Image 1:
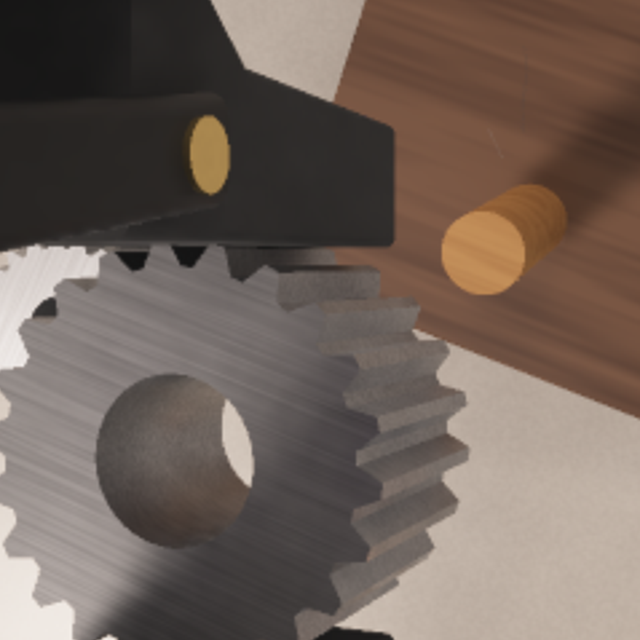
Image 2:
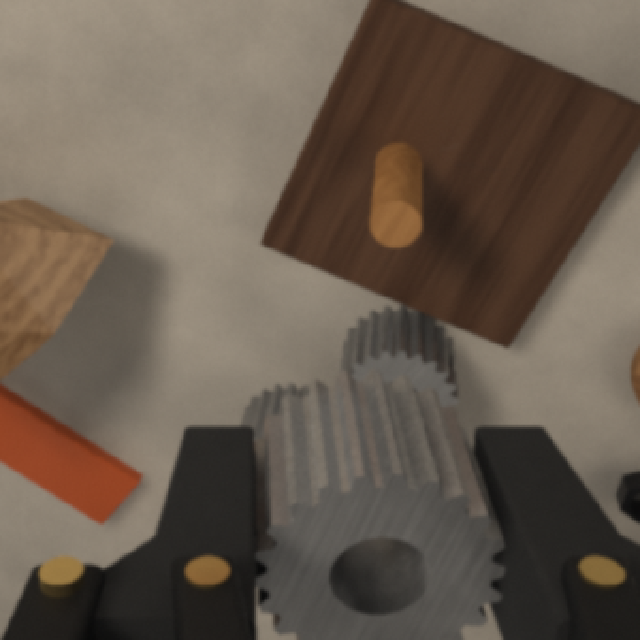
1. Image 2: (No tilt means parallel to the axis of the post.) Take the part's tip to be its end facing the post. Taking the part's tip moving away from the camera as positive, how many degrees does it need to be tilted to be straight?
-2°
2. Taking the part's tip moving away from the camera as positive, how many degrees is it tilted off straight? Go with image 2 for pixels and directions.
2°
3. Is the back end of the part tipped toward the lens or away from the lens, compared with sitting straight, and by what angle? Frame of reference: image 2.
Toward the lens, 2°
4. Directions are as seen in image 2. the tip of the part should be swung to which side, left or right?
right
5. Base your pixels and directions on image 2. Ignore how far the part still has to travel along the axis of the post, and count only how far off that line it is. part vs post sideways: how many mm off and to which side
3.4 mm, left
